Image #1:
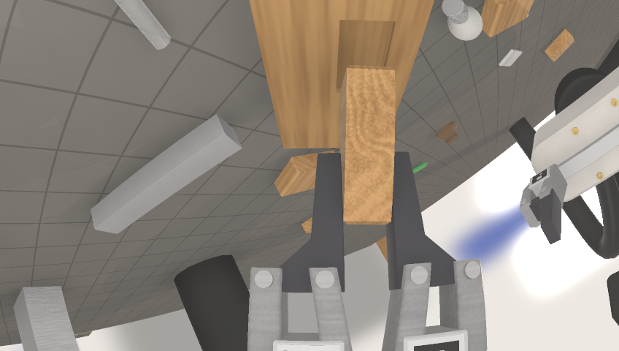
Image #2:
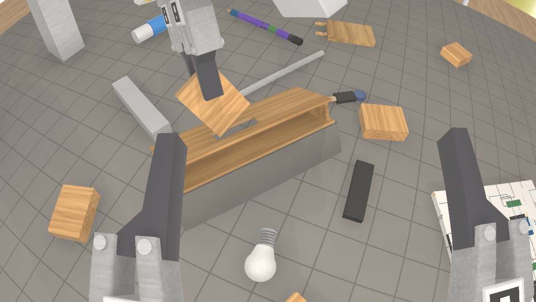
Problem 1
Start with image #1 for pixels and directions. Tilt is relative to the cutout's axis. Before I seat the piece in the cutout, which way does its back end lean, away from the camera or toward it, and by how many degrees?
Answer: Away from the camera, by 26.5 degrees.
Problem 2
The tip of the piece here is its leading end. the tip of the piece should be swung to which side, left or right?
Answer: left
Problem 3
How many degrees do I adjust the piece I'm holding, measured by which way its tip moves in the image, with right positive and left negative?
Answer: -6.8°
